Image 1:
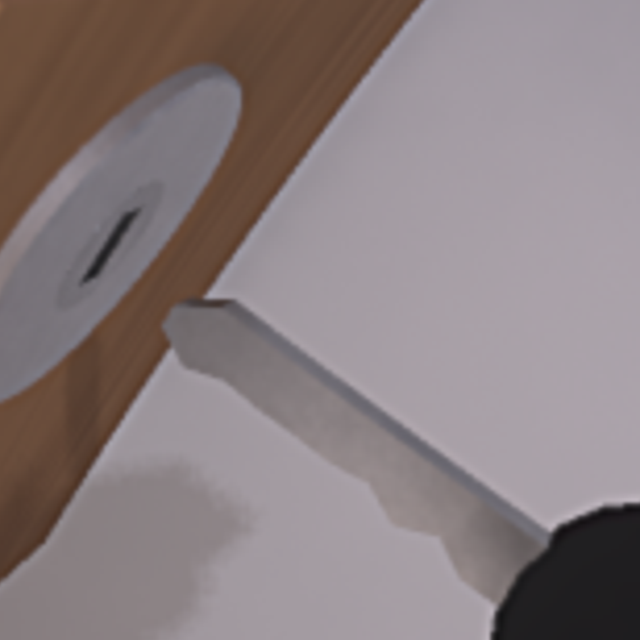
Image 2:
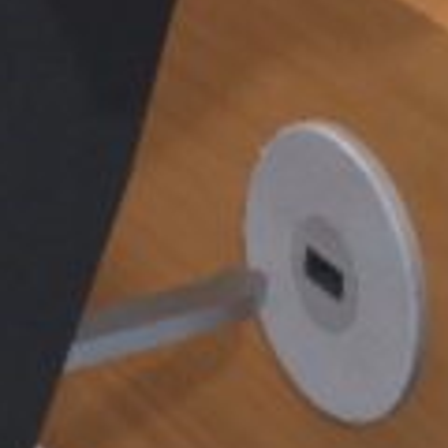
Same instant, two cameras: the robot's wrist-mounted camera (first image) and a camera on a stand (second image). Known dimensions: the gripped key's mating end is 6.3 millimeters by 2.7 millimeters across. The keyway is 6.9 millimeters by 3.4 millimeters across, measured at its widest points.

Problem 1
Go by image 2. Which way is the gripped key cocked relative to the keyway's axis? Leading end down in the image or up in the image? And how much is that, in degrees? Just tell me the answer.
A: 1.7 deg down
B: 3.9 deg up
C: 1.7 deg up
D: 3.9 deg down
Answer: C

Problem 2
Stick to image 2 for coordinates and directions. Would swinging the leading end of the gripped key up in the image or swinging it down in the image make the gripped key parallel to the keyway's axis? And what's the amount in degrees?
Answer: 1.7 deg down

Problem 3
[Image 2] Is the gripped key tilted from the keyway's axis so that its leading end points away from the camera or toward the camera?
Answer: Away

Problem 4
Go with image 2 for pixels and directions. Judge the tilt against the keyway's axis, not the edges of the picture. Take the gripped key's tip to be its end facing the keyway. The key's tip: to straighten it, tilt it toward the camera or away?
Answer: Toward, by 2.4°.
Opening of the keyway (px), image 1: [110, 245]
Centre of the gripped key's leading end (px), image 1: [175, 312]
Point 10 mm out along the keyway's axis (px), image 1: [209, 330]
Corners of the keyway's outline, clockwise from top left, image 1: [122, 214], [143, 205], [98, 275], [77, 286]
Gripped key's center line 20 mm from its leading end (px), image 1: [390, 473]
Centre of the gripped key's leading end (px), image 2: [262, 284]
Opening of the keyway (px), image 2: [324, 274]
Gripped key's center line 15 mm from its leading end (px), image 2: [136, 319]
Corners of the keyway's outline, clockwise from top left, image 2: [306, 244], [344, 274], [342, 304], [304, 274]
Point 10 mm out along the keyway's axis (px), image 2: [240, 294]
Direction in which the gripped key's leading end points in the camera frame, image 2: [0.85, -0.17, 0.49]
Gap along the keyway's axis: 7.1 mm
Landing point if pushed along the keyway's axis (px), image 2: [321, 270]
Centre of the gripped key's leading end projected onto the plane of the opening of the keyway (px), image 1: [105, 252]
